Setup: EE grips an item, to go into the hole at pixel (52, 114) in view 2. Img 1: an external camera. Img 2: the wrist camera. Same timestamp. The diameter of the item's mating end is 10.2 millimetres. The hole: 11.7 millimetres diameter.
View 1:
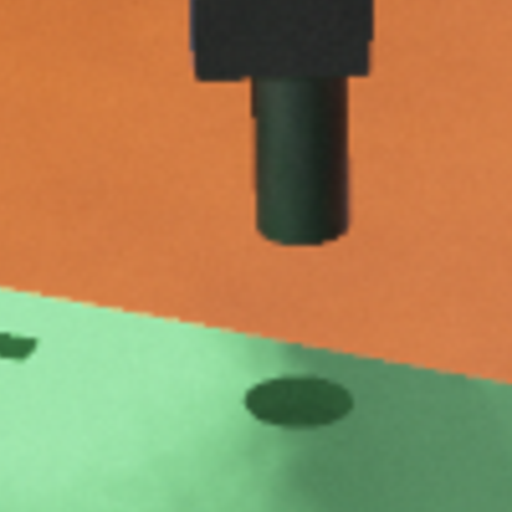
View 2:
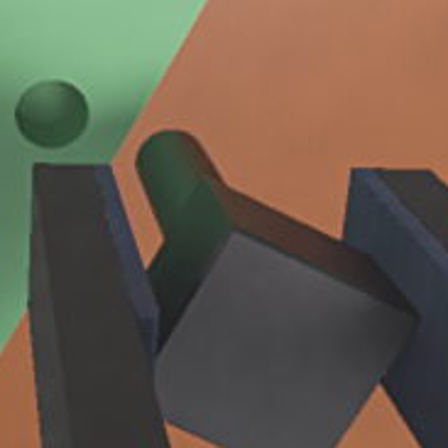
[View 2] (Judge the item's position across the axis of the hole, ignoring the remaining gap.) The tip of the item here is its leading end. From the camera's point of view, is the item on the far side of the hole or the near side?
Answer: The far side
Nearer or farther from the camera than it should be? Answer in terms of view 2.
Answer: farther
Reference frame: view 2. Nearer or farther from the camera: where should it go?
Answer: nearer
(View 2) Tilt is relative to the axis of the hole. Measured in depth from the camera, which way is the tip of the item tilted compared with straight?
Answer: Away from the camera
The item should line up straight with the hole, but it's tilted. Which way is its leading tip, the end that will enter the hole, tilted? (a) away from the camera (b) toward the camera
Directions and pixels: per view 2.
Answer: a
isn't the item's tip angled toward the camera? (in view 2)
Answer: no
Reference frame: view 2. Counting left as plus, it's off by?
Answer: -14.4 mm
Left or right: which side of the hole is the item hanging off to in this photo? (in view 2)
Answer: right
